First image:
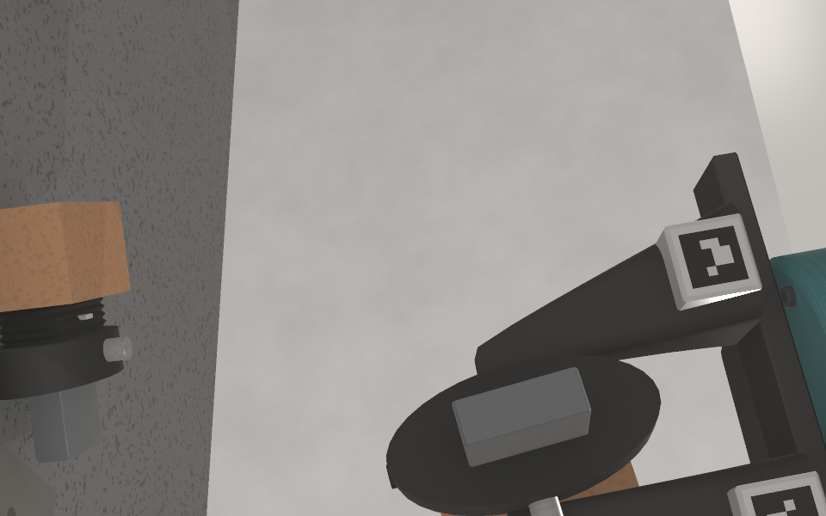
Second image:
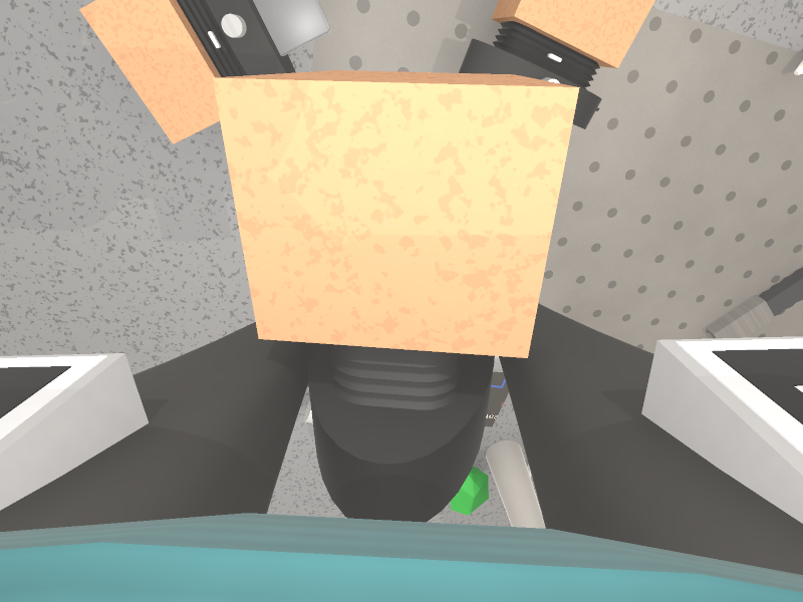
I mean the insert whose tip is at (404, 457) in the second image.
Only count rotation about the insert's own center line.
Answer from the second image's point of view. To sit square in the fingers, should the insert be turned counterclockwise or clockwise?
Counterclockwise

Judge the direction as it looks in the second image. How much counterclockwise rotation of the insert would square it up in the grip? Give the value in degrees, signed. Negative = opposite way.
4

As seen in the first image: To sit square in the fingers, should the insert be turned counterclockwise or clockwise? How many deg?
4 degrees clockwise
